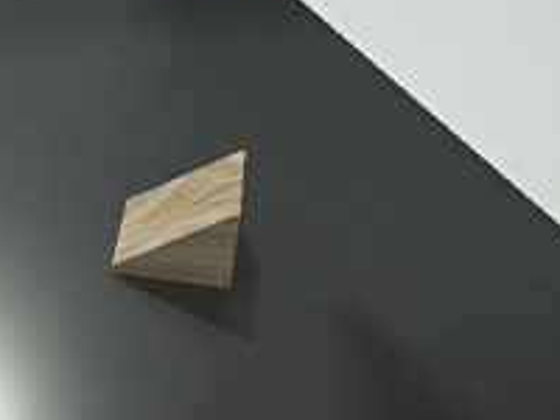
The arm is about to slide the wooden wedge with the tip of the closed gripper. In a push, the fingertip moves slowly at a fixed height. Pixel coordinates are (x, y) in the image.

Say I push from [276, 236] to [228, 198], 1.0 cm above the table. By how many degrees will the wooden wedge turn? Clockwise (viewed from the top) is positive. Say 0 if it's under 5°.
-19
